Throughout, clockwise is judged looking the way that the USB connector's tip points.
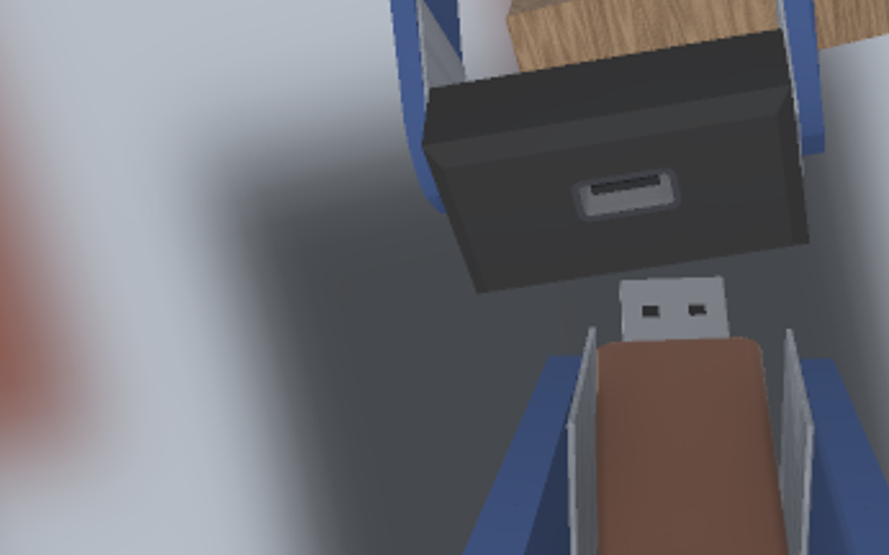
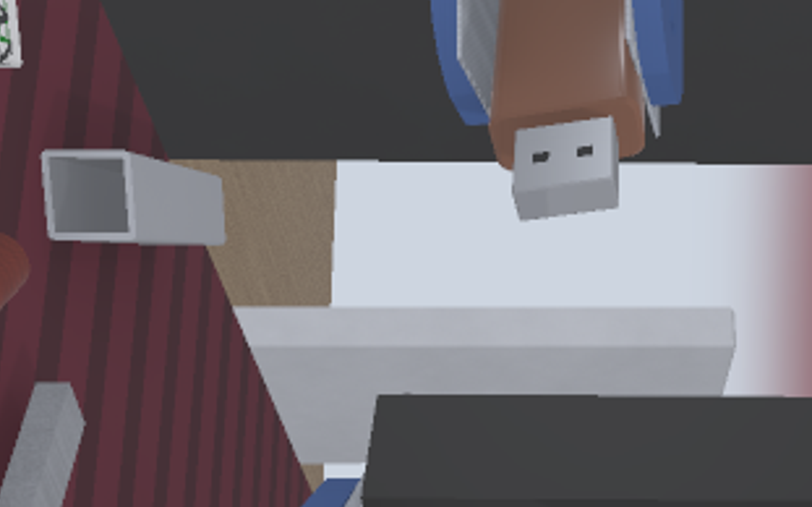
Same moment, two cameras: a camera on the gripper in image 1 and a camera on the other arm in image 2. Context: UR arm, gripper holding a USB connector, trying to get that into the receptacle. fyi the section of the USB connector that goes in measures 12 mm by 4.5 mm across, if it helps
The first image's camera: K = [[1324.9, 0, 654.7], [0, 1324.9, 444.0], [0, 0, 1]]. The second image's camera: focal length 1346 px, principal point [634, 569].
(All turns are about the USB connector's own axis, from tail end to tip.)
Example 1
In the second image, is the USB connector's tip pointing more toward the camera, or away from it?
toward
